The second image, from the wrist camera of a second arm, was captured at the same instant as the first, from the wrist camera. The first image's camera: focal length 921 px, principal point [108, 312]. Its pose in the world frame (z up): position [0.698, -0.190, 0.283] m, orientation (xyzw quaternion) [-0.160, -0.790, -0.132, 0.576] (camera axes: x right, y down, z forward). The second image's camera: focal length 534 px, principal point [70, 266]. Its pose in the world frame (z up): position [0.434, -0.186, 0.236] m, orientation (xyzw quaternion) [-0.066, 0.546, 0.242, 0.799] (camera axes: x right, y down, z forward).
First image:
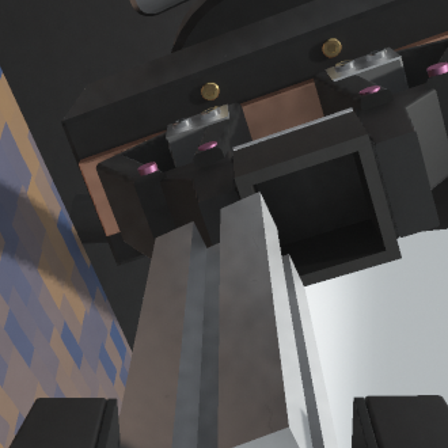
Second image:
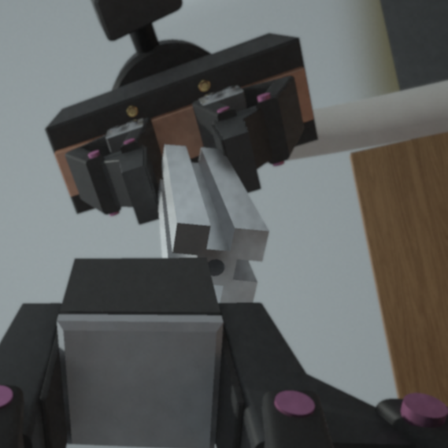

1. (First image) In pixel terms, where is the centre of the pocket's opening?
[318, 218]
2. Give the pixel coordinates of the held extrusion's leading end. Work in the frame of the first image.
[230, 263]
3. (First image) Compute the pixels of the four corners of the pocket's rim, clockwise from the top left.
[250, 185], [358, 150], [386, 250], [281, 281]
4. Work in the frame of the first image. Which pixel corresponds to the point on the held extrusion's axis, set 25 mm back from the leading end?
[231, 321]
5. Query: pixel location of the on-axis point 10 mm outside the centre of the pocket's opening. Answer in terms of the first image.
[323, 235]
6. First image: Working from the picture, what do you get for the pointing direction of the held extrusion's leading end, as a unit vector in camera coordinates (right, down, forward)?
[0.11, -0.40, 0.91]
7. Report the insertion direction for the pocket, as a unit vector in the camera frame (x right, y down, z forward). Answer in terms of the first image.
[0.11, -0.40, 0.91]
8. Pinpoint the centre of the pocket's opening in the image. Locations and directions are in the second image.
[140, 314]
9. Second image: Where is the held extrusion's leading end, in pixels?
[215, 267]
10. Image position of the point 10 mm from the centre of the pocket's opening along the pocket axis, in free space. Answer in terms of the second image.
[140, 291]
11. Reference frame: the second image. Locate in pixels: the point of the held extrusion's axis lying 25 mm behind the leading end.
[204, 228]
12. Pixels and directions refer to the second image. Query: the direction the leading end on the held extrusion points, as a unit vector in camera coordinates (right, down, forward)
[-0.12, 0.42, -0.90]
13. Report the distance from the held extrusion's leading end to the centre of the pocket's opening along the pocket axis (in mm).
17.0 mm
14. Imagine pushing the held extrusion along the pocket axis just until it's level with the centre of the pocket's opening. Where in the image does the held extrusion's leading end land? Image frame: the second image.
[225, 304]
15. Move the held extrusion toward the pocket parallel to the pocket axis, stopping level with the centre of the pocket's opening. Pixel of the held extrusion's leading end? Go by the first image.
[229, 232]
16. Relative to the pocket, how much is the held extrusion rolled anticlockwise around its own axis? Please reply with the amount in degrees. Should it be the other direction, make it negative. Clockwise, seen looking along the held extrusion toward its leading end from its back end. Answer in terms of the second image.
7
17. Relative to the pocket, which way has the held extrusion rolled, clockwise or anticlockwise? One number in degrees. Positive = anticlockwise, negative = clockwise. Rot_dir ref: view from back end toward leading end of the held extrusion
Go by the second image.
7
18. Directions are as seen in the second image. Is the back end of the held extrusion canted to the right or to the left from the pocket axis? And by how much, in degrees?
0°
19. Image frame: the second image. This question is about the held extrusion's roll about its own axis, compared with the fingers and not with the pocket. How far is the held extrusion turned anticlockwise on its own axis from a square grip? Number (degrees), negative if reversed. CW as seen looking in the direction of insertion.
23
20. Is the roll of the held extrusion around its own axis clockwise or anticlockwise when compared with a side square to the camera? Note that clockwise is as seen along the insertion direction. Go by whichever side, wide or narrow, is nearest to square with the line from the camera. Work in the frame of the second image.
anticlockwise
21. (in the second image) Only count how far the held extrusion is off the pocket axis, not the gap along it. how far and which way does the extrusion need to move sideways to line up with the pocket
17.1 mm left
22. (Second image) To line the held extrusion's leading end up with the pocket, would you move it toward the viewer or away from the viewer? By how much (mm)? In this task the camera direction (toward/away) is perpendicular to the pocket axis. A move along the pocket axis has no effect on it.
away, 0.4 mm
